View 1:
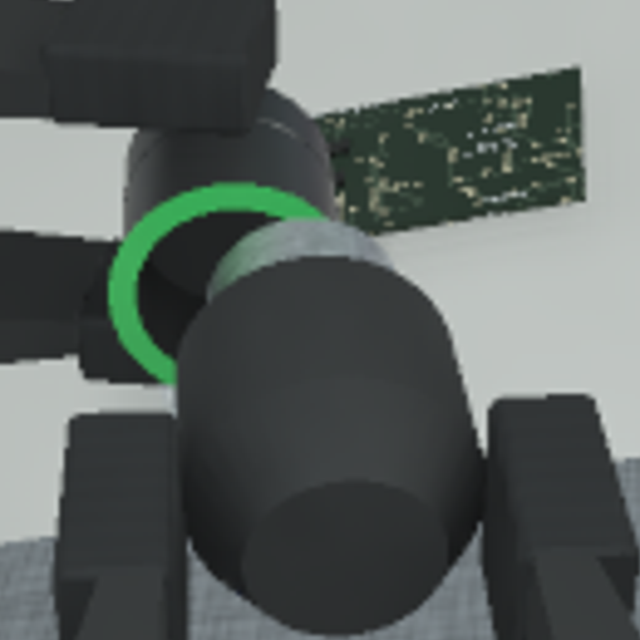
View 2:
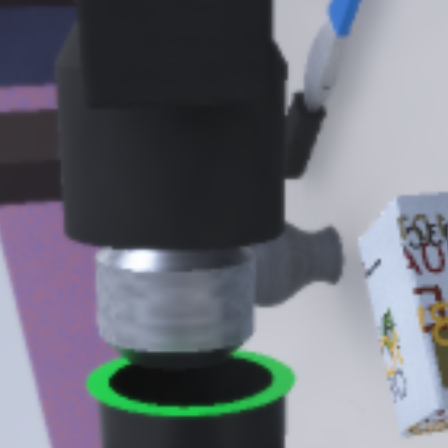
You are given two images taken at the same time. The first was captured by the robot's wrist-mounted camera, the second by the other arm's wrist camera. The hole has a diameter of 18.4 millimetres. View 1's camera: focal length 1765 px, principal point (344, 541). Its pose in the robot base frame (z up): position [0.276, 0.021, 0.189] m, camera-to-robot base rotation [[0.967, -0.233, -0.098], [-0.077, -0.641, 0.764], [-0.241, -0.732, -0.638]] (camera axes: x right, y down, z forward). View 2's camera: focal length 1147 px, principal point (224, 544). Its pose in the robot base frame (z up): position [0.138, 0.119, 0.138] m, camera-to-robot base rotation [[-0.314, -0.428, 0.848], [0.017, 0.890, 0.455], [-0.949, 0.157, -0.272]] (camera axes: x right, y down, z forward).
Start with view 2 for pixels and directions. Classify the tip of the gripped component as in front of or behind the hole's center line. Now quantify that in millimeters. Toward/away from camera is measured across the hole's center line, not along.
6.1 mm behind

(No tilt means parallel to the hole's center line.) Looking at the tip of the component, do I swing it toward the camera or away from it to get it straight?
Away

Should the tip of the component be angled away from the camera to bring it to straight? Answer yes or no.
yes

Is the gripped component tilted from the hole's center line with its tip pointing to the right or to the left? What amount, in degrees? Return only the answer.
1 degree left

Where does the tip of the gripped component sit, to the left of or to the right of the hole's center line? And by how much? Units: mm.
1.5 mm left

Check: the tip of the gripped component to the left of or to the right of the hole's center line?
Left

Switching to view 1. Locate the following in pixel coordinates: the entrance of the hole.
(235, 296)

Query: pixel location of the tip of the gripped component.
(301, 288)

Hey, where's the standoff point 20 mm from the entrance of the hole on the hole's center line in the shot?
(242, 424)

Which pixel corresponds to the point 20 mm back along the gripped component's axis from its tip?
(322, 418)

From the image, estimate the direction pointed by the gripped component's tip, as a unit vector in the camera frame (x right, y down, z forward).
[-0.11, -0.65, 0.75]

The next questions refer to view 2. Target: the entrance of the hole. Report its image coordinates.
(191, 378)

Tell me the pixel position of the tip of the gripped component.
(177, 353)

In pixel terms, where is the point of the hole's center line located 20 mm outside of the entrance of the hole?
(185, 194)

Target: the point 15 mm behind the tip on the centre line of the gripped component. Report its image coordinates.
(174, 221)

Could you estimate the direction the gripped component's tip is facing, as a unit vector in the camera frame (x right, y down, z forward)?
[0.00, 0.90, 0.43]

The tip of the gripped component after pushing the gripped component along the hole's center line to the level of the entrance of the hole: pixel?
(177, 362)

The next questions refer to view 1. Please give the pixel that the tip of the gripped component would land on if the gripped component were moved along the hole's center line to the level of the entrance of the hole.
(300, 282)
